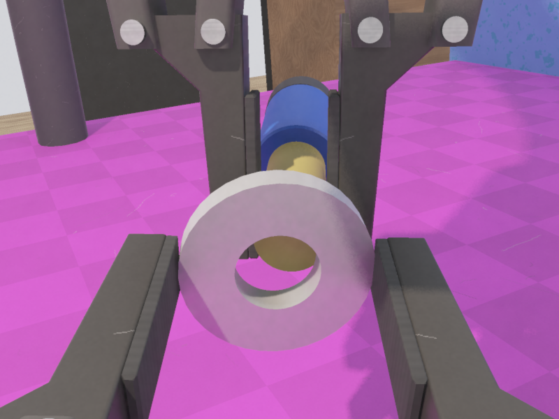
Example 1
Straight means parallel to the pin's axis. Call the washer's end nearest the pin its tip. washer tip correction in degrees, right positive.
9

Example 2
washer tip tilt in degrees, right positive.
-9

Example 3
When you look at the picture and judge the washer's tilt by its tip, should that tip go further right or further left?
The tip should go further right.

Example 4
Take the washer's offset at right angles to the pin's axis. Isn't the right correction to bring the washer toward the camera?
Yes

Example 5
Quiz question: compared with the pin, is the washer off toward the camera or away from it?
Away from it

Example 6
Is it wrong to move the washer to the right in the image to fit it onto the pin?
No
